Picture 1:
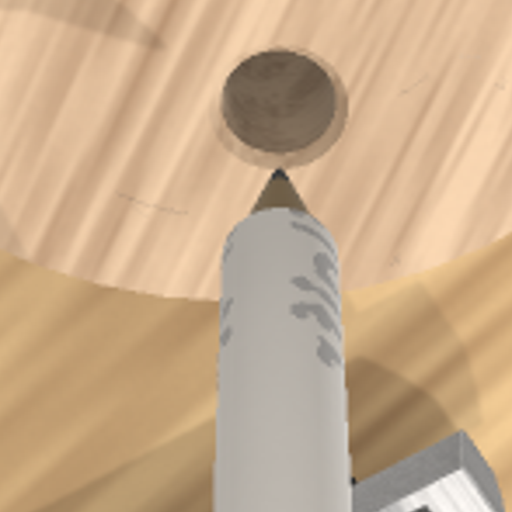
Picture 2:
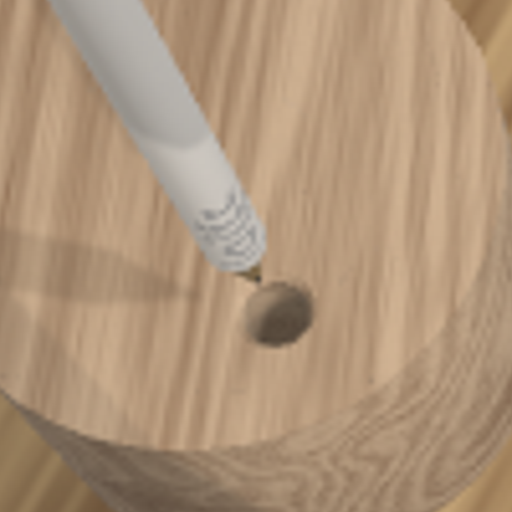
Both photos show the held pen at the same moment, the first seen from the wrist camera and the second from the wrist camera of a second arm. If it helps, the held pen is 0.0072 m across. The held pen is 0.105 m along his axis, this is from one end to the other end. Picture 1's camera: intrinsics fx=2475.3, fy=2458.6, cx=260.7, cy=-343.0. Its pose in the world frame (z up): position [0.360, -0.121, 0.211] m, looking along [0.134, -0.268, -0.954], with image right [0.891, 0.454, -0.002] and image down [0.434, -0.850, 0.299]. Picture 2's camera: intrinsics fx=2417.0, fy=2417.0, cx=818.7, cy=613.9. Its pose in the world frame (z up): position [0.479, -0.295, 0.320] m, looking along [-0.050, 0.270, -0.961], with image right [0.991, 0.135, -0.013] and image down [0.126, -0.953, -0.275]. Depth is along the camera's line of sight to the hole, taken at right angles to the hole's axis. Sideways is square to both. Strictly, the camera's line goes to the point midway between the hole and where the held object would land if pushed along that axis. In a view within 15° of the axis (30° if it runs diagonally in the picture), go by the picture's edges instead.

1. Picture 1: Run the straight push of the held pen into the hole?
Yes. It's lined up and straight, so slide it straight in.
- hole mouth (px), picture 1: (278, 107)
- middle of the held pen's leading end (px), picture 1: (279, 172)
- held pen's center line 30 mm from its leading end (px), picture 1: (282, 447)
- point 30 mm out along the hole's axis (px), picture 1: (280, 355)
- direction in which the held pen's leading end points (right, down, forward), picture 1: [0.00, -0.30, 0.96]
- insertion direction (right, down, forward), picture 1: [0.00, -0.30, 0.95]
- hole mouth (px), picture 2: (275, 310)
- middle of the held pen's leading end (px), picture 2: (258, 282)
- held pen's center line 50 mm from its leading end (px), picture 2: (132, 64)
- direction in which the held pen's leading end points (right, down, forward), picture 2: [0.01, 0.28, 0.96]
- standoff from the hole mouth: 9 mm
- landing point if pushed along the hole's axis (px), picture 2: (275, 312)
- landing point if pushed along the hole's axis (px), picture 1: (278, 110)
